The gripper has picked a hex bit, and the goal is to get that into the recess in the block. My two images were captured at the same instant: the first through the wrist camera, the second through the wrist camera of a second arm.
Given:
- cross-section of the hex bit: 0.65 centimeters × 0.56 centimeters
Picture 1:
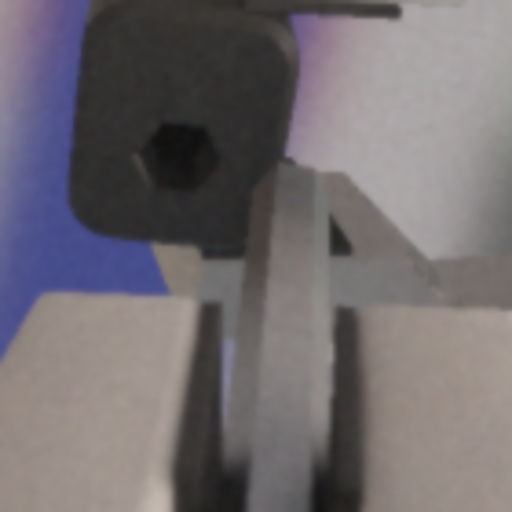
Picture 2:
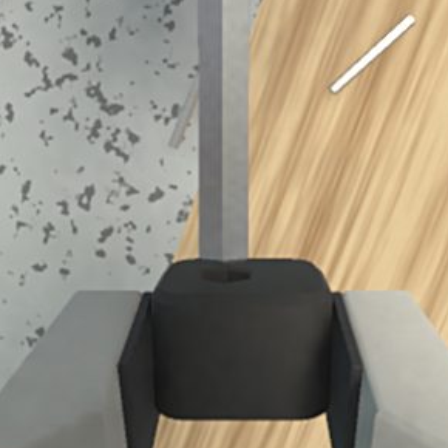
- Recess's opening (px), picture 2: (225, 274)
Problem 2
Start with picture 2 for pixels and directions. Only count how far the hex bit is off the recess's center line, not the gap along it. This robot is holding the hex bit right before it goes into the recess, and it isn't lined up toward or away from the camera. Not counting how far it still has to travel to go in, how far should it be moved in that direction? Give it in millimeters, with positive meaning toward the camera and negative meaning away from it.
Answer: -9.5 mm
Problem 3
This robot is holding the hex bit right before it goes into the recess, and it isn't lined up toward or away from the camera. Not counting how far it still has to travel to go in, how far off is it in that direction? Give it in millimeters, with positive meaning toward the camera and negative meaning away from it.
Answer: +9.5 mm
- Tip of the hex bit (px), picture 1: (291, 192)
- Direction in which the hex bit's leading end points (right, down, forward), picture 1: [0.02, -0.40, 0.92]
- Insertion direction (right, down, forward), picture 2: [0.00, 0.99, 0.17]
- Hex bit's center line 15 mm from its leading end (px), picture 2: (224, 129)
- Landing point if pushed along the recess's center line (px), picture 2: (224, 297)
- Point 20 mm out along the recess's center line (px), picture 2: (224, 124)
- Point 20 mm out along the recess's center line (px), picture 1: (180, 279)
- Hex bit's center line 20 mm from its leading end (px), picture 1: (284, 317)
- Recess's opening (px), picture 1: (179, 160)
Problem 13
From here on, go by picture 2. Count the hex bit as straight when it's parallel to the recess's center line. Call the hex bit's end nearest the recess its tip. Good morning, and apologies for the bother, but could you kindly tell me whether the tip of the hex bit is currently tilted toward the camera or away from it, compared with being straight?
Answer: Toward
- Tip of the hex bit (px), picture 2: (224, 259)
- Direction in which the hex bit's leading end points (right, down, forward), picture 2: [0.00, 1.00, 0.06]
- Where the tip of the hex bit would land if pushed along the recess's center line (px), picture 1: (287, 168)
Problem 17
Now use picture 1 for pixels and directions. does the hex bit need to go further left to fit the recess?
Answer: yes
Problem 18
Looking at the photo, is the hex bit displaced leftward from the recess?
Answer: No
